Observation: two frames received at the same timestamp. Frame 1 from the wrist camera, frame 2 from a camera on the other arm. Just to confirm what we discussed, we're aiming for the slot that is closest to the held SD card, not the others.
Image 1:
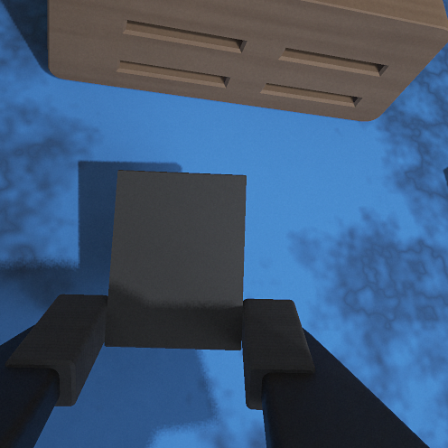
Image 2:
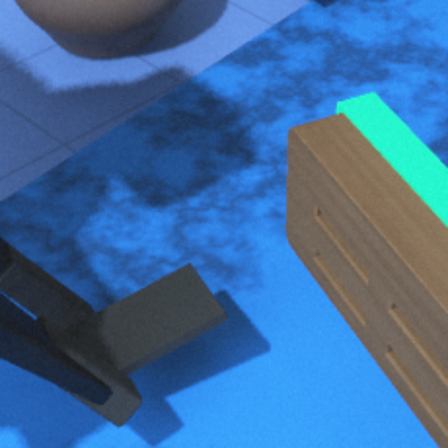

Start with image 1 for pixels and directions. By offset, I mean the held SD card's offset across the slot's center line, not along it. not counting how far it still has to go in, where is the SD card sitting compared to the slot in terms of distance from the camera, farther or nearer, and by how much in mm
farther, 0.8 mm
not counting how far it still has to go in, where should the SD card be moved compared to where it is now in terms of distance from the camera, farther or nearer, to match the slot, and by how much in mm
nearer, 0.8 mm
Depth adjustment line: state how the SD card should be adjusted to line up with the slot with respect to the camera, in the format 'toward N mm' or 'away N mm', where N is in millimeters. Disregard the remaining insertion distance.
toward 0.8 mm
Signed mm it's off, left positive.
0.7 mm
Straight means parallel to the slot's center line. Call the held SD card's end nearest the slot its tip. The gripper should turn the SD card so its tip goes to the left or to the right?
So the tip goes to the left.
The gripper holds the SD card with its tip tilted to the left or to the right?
The tip is tilted to the right.
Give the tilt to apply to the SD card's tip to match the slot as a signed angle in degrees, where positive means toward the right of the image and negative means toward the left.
-3°
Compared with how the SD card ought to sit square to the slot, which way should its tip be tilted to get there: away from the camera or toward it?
Away from the camera
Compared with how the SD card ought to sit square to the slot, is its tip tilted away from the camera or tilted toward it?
Toward it
